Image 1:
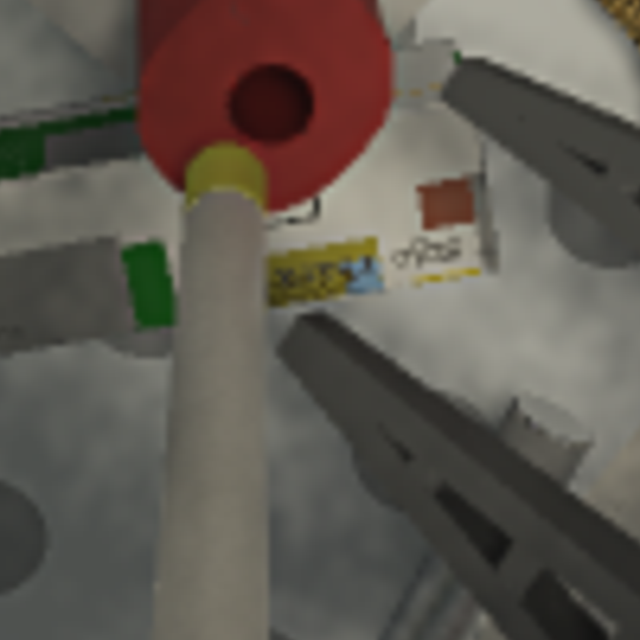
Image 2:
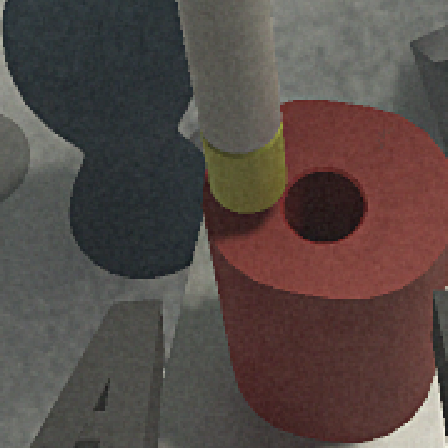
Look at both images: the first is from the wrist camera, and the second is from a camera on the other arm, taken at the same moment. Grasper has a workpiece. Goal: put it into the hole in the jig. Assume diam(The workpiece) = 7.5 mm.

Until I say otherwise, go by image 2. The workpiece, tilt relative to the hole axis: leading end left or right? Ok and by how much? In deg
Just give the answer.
0.3 degrees right
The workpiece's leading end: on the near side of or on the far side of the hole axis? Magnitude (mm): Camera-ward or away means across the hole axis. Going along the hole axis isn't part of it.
1.3 mm to the far side
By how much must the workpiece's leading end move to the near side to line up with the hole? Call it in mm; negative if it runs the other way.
1.3
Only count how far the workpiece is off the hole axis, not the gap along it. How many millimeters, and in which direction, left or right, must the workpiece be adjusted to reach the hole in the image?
7.2 mm, right
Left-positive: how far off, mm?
7.2 mm
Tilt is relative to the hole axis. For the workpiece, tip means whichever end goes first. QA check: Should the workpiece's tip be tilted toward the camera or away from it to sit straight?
The tip should be tilted 2.2° away from the camera.
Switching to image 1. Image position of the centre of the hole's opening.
(271, 106)
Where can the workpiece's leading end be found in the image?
(225, 177)
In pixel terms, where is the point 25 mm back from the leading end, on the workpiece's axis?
(221, 284)
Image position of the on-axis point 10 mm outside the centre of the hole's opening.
(276, 144)
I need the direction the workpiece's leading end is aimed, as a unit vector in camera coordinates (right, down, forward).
[-0.01, -0.44, 0.90]
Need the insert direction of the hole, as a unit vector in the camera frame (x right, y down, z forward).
[-0.04, -0.45, 0.89]
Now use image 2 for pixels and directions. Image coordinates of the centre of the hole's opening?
(323, 205)
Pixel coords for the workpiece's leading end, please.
(249, 183)
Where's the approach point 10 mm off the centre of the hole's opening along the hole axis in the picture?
(322, 158)
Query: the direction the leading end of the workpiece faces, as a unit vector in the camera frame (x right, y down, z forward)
[0.01, 0.54, 0.84]
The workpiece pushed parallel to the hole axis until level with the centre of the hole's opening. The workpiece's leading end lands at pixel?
(251, 199)
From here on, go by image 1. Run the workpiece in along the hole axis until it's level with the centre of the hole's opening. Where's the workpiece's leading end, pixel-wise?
(224, 163)
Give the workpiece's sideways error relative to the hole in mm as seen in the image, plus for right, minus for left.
-4.9 mm
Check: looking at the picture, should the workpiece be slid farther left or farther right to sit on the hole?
Farther right
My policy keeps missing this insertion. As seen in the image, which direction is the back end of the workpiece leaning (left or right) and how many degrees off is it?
Left, 2.1 degrees
